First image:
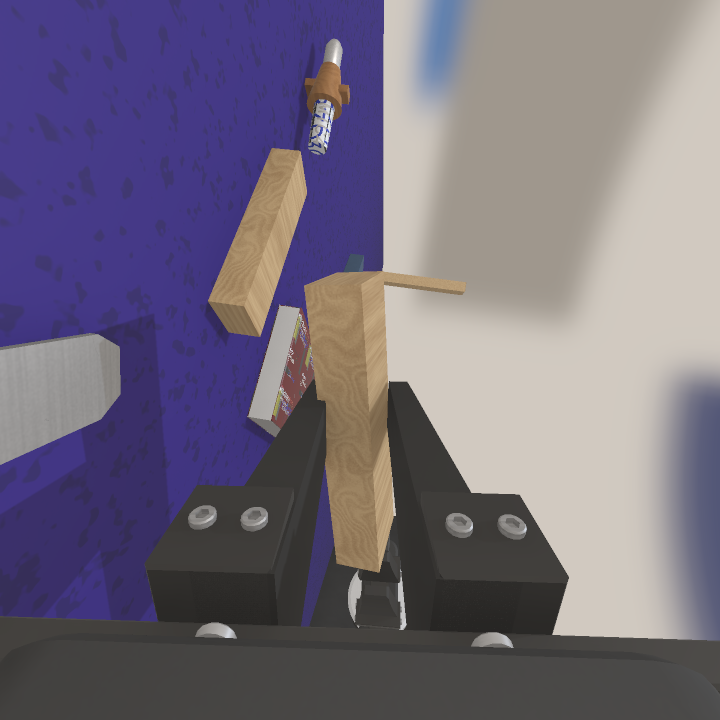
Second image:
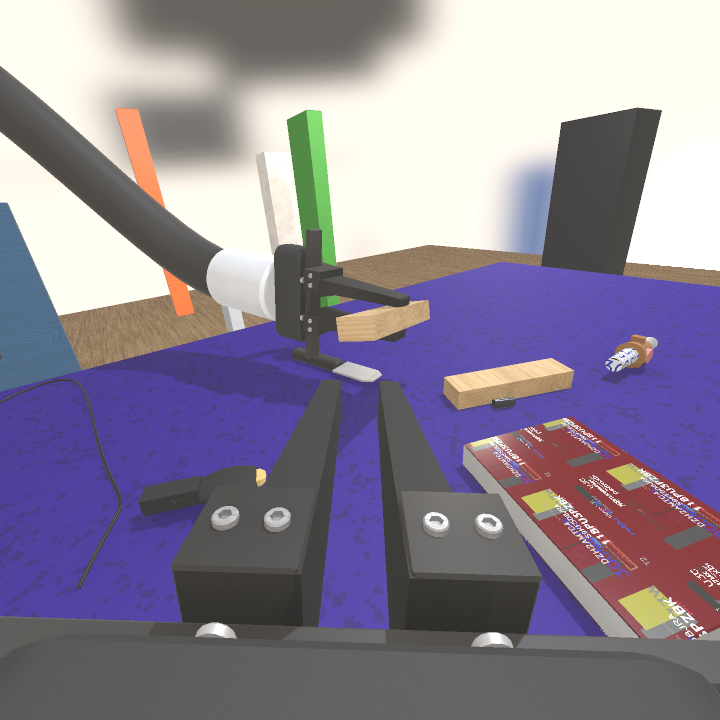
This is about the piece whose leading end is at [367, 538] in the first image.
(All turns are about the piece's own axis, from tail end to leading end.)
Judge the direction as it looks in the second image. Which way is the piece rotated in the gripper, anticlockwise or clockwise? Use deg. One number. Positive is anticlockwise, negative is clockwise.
15.3
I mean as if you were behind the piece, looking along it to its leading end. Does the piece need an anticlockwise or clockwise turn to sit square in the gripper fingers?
Anticlockwise
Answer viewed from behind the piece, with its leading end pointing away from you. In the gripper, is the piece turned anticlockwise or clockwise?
Clockwise
